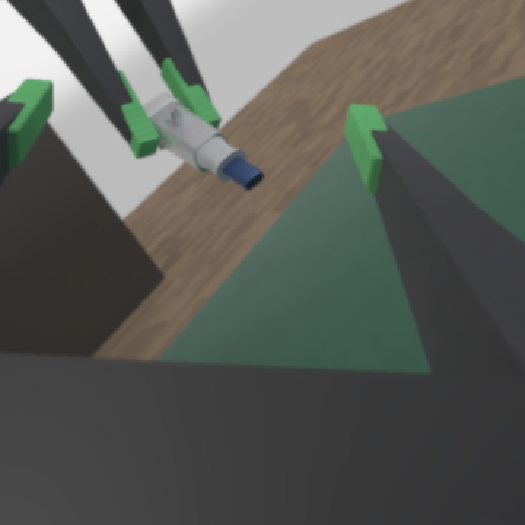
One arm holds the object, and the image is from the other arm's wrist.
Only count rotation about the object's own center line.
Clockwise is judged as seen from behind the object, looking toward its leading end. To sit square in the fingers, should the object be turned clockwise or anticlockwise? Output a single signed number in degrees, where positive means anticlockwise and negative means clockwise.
22
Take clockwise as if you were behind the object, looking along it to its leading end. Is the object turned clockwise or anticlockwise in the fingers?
Clockwise
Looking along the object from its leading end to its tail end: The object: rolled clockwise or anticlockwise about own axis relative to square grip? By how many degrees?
22° anticlockwise
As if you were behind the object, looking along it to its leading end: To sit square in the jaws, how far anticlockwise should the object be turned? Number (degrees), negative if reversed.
22
